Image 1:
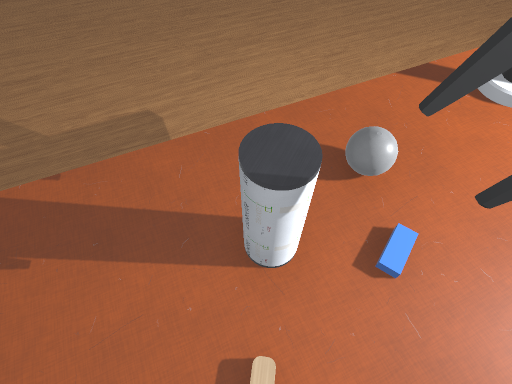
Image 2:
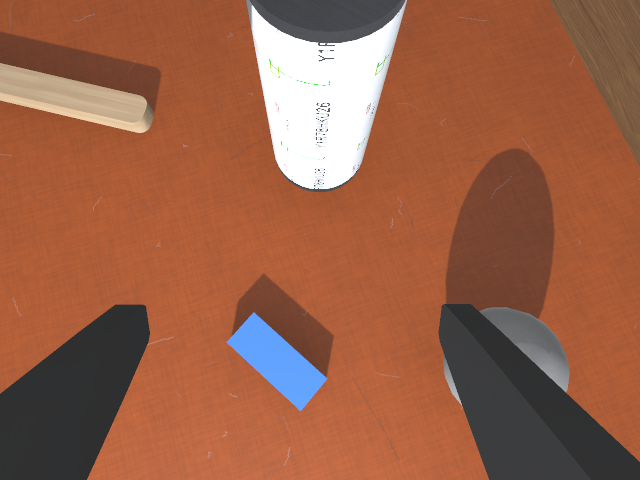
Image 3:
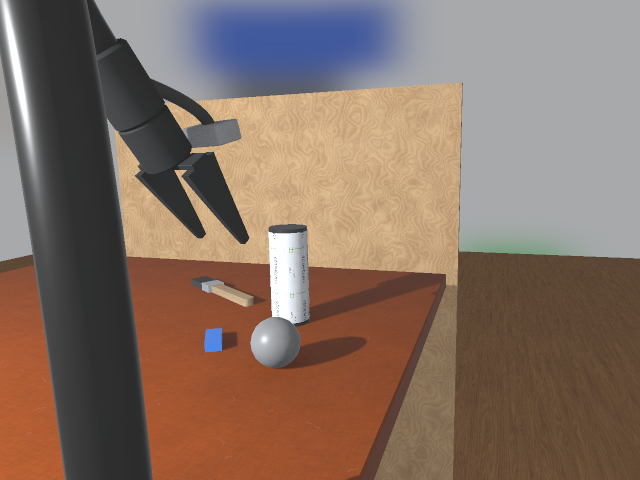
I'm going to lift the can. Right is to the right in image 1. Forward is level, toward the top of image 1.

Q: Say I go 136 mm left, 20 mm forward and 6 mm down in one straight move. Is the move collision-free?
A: No.
